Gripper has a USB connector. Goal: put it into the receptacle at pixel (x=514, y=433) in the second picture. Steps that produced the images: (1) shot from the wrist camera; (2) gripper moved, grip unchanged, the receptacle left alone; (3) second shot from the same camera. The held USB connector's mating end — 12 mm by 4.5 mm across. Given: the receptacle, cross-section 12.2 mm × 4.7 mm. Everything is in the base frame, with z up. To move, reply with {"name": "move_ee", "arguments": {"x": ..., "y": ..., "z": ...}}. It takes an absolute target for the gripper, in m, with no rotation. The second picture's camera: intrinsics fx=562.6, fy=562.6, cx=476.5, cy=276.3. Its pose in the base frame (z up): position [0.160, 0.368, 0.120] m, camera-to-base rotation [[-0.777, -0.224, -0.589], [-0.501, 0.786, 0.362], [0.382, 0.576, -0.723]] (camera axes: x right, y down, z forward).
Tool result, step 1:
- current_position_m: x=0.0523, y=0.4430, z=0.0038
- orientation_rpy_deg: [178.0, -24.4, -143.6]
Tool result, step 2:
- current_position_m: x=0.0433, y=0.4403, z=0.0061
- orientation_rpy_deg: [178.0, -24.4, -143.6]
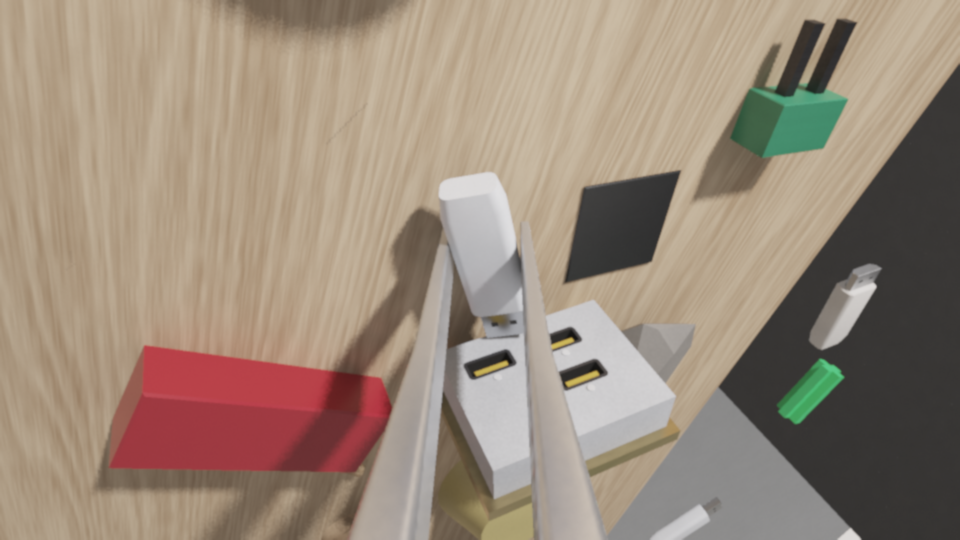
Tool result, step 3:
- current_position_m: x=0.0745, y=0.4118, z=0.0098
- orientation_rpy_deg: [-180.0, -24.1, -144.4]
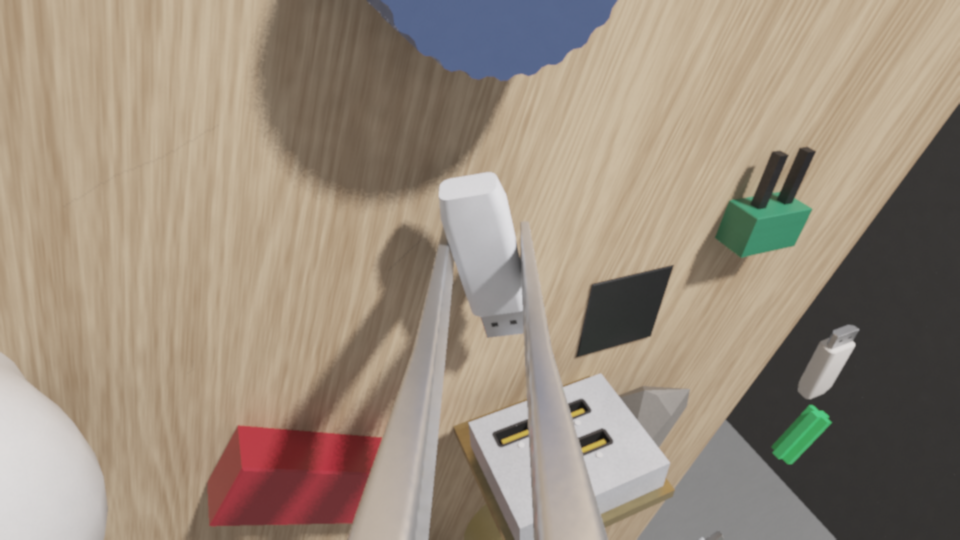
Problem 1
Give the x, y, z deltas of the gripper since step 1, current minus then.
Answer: x=0.0222, y=-0.0312, z=0.0060
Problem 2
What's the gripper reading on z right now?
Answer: 0.0098
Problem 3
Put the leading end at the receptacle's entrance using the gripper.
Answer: {"name": "move_ee", "arguments": {"x": 0.0495, "y": 0.4472, "z": 0.0149}}
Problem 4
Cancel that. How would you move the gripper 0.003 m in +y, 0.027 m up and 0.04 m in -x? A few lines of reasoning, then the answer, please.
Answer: Now at x=0.0745, y=0.4118, z=0.0098
Move by x=-0.0400, y=0.0030, z=0.0270
x: 0.0745 - 0.0400 = 0.0345
y: 0.4118 + 0.0030 = 0.4148
z: 0.0098 + 0.0270 = 0.0368
Answer: {"name": "move_ee", "arguments": {"x": 0.0345, "y": 0.4148, "z": 0.0368}}
